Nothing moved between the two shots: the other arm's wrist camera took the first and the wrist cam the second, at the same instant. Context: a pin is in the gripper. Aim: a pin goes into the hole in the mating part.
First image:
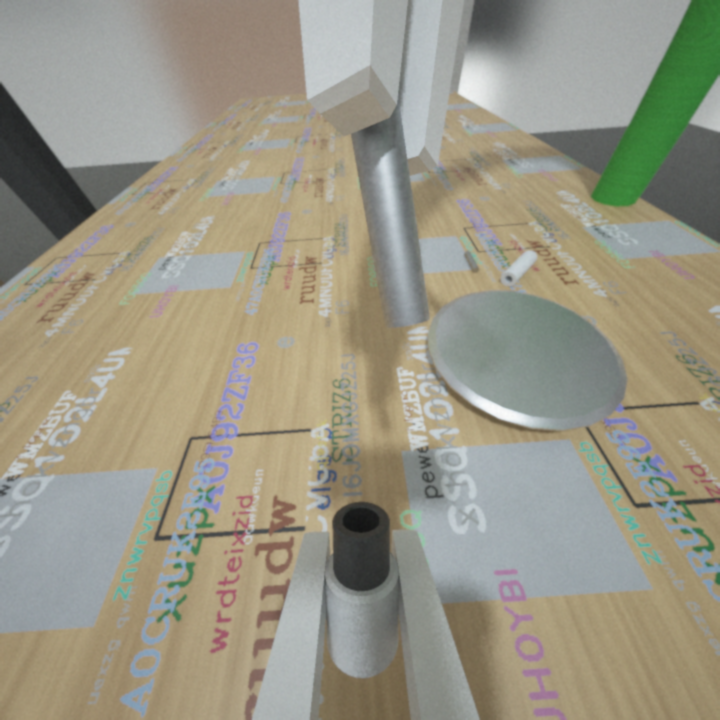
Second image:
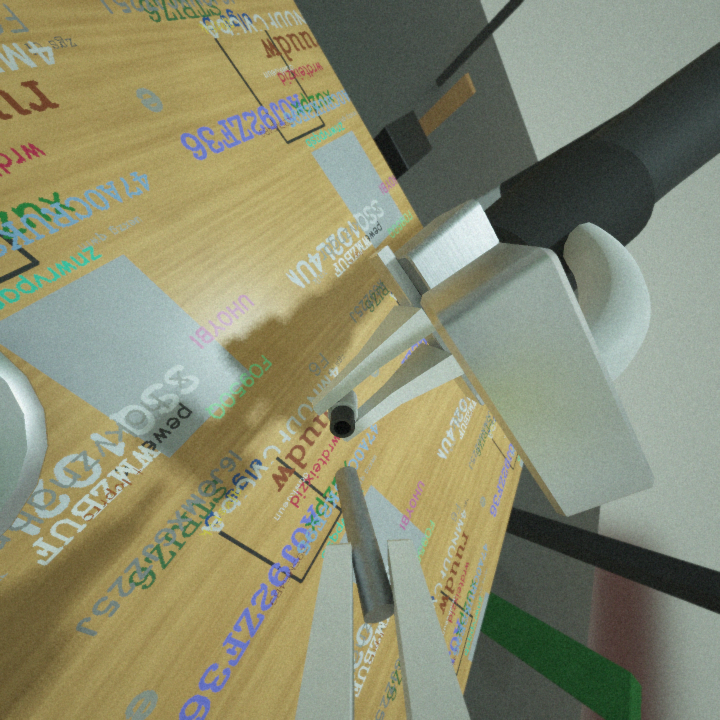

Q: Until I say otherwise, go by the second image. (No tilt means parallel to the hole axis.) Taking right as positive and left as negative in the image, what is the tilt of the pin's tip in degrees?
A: -12°

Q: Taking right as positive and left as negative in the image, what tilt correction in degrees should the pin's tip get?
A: 12°

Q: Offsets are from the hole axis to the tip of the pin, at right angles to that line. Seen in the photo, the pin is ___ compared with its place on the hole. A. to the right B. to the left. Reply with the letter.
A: A

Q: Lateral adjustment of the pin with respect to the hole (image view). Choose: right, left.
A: Left

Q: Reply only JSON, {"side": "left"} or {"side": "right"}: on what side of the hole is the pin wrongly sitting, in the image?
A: {"side": "right"}

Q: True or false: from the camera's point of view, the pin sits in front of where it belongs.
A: True

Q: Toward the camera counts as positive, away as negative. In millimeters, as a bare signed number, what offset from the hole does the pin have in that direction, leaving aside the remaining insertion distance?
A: 10

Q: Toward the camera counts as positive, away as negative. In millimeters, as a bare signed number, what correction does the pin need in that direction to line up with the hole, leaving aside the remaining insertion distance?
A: -10

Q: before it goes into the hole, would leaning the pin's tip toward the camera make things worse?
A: yes

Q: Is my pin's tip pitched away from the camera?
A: No.

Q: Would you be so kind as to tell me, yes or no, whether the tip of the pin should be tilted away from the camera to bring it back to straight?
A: Yes
